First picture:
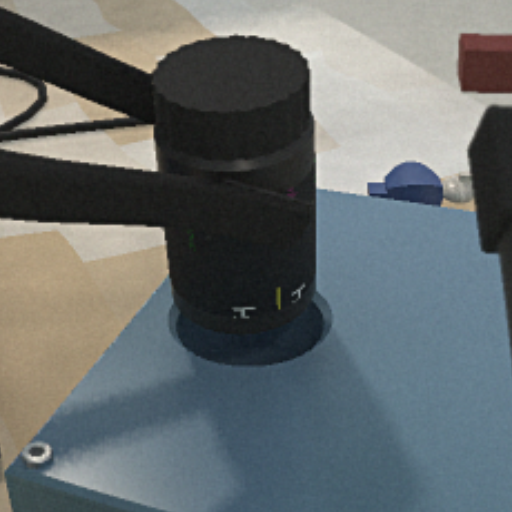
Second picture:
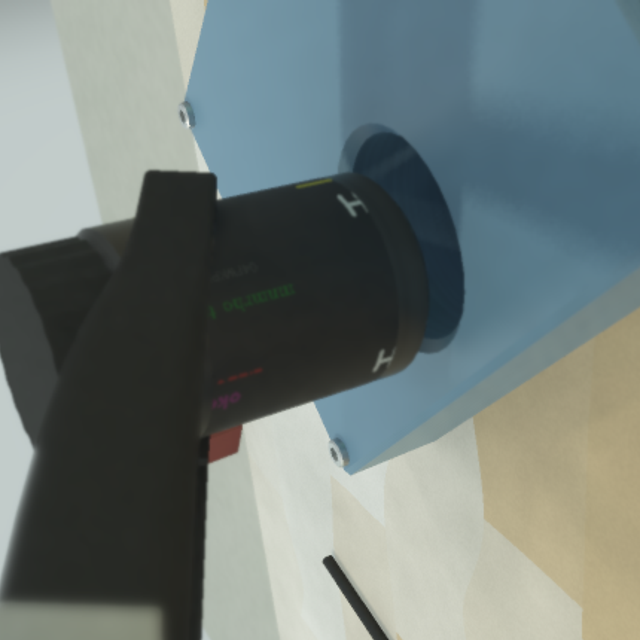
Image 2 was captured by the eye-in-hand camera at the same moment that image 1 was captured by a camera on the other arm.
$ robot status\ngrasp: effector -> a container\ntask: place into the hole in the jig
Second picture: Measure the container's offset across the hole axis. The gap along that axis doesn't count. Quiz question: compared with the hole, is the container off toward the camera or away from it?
Away from it

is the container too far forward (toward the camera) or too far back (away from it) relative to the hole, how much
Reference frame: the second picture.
too far back, 3 mm

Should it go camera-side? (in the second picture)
Yes.

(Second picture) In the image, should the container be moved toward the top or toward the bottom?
Top

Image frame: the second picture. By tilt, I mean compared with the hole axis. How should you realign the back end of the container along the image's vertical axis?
Tilt it down

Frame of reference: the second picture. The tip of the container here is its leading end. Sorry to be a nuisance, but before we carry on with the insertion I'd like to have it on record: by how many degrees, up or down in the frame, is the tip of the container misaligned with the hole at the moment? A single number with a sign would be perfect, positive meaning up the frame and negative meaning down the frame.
-3.5°

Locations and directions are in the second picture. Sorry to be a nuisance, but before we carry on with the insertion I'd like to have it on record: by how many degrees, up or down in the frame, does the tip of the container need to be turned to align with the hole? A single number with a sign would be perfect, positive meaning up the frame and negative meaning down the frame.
+3.5°

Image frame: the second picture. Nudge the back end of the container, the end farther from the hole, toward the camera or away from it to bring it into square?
Away from it
